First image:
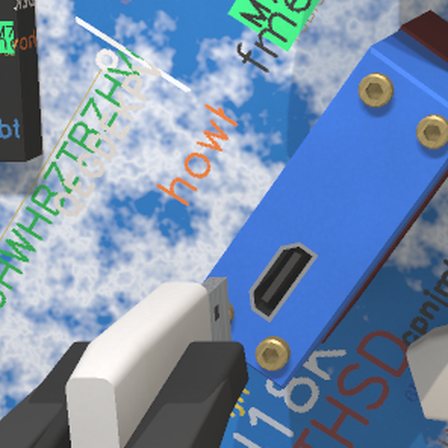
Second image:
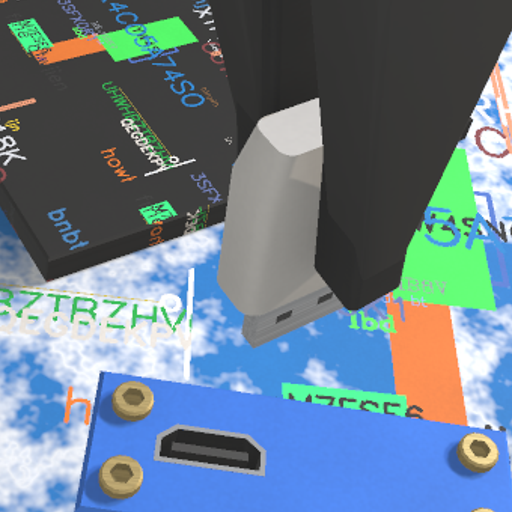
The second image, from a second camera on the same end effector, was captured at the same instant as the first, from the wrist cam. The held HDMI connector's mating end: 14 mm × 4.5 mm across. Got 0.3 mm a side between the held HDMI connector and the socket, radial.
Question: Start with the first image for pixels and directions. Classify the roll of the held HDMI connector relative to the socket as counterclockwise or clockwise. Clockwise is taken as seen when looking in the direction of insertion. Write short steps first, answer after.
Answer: Across its tip, its midline runs from [213, 276] to [219, 360]
Matched to the socket, that would run from [240, 285] to [193, 351]
So it's rolled about 36° counterclockwise
Answer: counterclockwise
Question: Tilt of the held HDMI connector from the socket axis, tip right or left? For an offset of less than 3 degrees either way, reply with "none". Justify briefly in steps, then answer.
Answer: Tip at [216, 318]
30 mm back along its center line: [109, 424]
If it were straight, that would be at [115, 413]
The difference has a component of 7.6 px left
At about 7.64 px/mm, that's 7.6 / 7.64 = 1.0 mm
Its tail end leans asin(1.0 / 30) = 2° that way, so its tip points right
Answer: none
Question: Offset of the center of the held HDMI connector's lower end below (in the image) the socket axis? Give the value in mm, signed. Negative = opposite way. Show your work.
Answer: Tip at [216, 318], socket at [279, 278]
Gap along the axis ≈ 30.4 mm
Pushed straight in, it lands at [288, 251]
Its miss has a component of 27.6 px toward the top of the picture
Scale that way ≈ 5.29 px/mm
Offset = 27.6 / 5.29 = 5.2 mm
Answer: -5.2
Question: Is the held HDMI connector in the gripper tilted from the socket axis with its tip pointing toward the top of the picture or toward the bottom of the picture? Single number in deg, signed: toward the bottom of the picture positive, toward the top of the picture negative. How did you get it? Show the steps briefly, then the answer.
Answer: Tip at [216, 318]
30 mm back along its center line: [109, 424]
If it were straight, that would be at [115, 413]
The difference has a component of 11.3 px toward the bottom of the picture
At about 7.39 px/mm, that's 11.3 / 7.39 = 1.5 mm
Its tail end leans asin(1.5 / 30) = 3° that way, so its tip points toward the top of the picture
Answer: -3
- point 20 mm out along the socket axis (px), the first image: [234, 323]
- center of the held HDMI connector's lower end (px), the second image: [289, 316]
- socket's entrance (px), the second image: [211, 448]
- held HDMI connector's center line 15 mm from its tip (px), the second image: [307, 235]
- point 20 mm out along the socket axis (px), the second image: [233, 367]
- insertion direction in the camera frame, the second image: [-0.17, 0.67, 0.72]
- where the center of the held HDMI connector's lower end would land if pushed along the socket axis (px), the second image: [248, 444]
